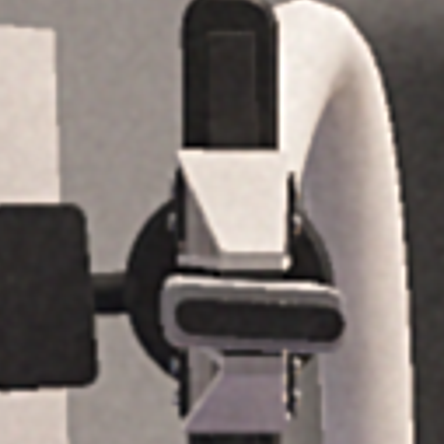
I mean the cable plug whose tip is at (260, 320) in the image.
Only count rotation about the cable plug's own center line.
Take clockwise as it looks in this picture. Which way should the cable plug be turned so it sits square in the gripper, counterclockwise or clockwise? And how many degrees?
3 degrees counterclockwise
